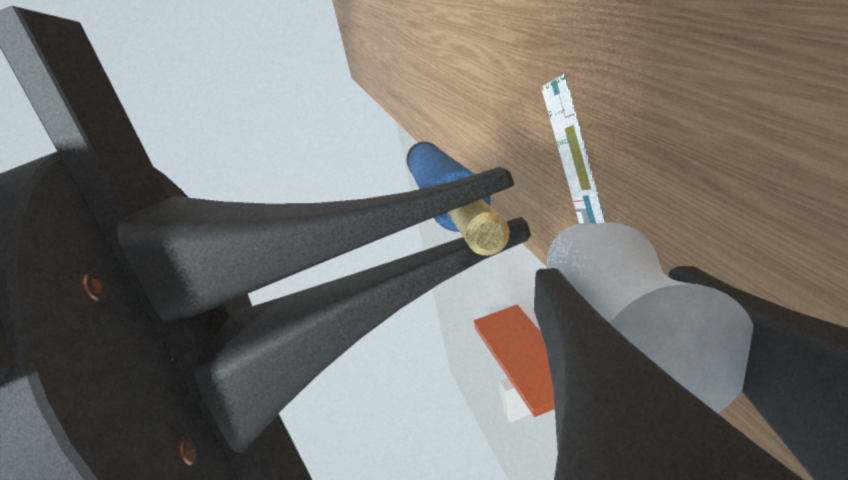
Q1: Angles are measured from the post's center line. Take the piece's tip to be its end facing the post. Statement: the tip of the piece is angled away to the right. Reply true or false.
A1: true
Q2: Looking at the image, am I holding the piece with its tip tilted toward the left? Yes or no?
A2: No
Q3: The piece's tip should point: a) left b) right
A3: a
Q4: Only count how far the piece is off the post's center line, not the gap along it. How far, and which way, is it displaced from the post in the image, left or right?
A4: 17 mm right
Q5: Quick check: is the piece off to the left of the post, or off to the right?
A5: It's off to the right.
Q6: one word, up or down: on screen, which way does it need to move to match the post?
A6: up
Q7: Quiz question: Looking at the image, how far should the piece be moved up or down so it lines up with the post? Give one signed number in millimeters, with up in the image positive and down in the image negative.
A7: +4 mm
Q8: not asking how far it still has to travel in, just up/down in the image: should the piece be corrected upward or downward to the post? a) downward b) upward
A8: b
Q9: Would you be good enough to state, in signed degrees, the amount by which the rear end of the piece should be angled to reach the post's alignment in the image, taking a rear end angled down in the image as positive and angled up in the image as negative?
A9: -3°
